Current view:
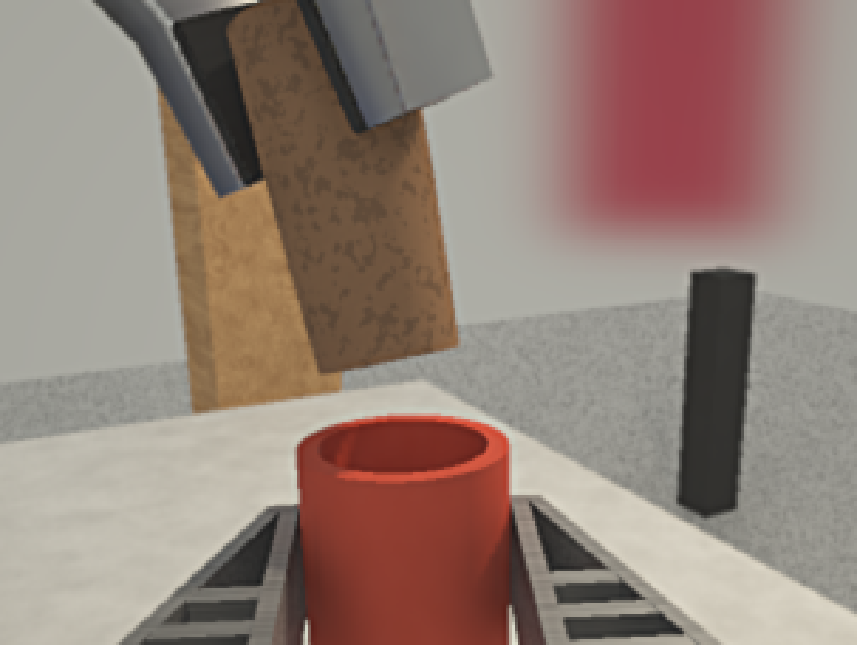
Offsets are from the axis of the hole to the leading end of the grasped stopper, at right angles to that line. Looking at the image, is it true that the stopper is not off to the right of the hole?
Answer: Yes
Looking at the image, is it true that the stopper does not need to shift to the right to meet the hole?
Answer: No
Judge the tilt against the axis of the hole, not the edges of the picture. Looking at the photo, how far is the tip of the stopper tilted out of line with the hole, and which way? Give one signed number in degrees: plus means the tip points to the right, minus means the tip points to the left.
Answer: 10°
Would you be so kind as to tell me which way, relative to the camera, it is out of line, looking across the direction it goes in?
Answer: Away from the camera
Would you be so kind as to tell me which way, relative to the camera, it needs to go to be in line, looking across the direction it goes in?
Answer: Toward the camera
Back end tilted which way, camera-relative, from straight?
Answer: Away from the camera.
